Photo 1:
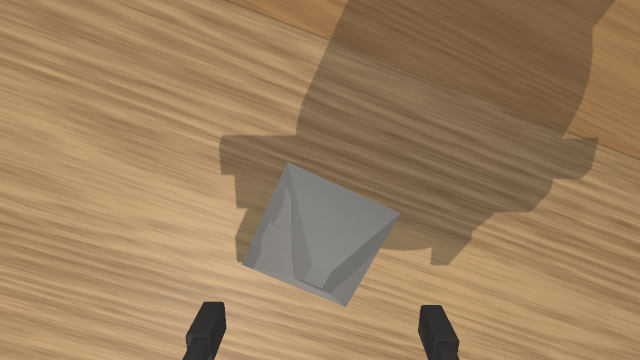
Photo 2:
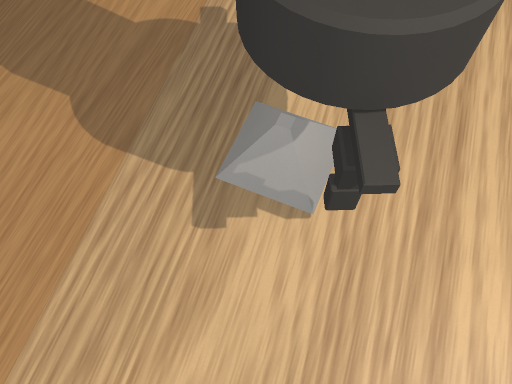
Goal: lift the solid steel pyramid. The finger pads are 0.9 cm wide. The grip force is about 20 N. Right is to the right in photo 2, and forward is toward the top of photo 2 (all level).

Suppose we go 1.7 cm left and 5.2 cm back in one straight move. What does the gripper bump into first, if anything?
The solid steel pyramid
